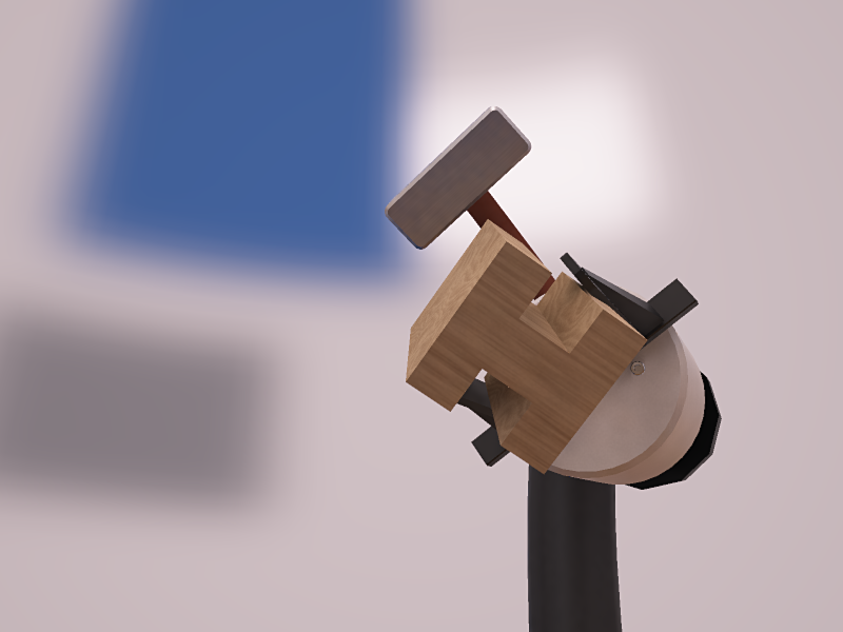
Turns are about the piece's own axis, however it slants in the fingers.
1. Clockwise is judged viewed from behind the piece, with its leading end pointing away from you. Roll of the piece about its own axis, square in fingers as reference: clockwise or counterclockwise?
clockwise

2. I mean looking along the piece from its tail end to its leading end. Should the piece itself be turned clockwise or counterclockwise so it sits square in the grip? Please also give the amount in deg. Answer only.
14 degrees counterclockwise

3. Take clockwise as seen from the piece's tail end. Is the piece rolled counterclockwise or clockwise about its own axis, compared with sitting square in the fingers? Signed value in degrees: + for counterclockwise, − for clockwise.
-14

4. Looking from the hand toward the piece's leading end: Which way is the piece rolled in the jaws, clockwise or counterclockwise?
clockwise
